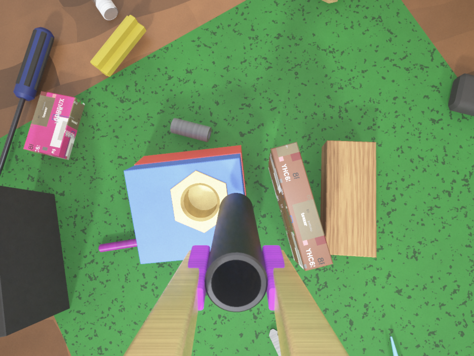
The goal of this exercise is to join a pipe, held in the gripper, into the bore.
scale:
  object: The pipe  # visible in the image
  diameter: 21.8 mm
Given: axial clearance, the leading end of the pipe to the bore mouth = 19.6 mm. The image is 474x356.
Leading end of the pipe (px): (236, 209)
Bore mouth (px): (200, 202)
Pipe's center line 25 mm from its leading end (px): (236, 220)
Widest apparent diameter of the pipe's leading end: 34 px
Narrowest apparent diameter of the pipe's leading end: 33 px
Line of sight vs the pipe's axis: 14.1 degrees
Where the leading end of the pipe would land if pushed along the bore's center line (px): (237, 201)
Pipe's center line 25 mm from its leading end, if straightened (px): (234, 221)
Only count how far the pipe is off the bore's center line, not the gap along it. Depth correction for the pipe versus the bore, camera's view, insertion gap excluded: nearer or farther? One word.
farther
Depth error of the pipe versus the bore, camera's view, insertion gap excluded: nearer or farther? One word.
nearer
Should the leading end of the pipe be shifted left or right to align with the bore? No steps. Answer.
Left
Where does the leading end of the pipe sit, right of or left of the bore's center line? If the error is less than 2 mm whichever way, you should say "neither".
Right
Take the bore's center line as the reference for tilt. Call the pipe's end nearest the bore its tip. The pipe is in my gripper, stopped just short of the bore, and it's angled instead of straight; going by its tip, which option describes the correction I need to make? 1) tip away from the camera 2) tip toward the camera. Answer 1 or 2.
2
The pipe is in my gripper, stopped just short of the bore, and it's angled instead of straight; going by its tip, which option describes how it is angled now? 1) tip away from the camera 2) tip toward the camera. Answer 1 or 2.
1
